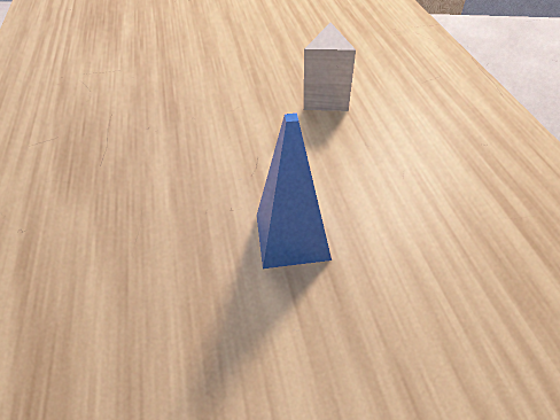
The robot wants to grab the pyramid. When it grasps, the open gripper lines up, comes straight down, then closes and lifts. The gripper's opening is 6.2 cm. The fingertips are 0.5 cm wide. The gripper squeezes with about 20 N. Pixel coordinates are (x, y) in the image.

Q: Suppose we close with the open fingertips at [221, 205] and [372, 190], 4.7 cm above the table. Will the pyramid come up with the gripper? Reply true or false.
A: false
